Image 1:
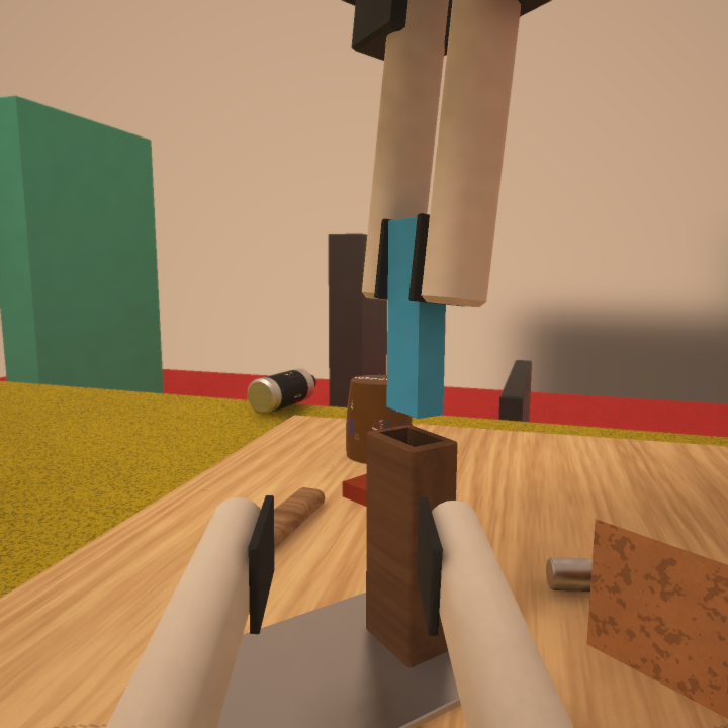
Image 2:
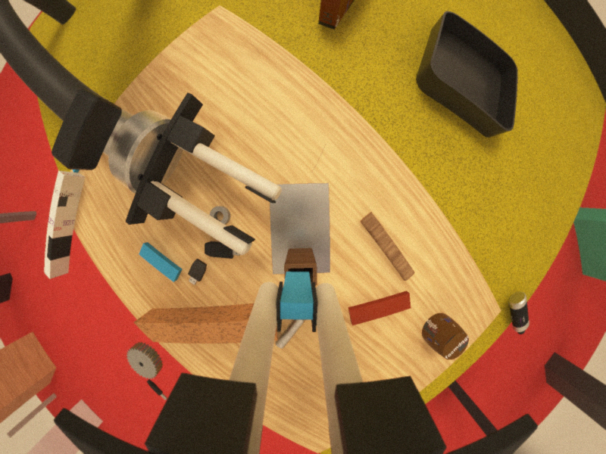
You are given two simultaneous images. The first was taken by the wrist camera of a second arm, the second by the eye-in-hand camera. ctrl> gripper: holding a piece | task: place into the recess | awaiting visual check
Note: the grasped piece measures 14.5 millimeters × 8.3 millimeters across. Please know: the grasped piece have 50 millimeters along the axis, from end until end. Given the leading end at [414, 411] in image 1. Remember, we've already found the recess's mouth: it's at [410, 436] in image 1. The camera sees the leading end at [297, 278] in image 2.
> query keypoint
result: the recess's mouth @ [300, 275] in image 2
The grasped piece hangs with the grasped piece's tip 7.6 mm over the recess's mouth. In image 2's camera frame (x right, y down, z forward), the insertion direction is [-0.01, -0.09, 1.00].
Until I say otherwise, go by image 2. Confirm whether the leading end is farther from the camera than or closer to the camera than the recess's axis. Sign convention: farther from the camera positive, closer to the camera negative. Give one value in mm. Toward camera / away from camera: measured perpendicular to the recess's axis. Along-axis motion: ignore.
0
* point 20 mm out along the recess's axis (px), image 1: [412, 364]
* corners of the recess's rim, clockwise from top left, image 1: [378, 432], [407, 427], [444, 440], [414, 446]
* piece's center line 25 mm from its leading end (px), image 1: [415, 318]
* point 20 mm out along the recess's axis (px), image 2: [300, 285]
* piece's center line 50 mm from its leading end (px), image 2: [296, 311]
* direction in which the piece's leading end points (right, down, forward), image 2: [-0.01, -0.09, 1.00]
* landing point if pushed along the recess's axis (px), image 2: [297, 274]
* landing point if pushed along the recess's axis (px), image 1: [413, 438]
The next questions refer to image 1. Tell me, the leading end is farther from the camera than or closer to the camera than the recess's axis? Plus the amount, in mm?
closer, 2 mm
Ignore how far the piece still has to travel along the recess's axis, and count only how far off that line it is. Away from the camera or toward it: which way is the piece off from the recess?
toward
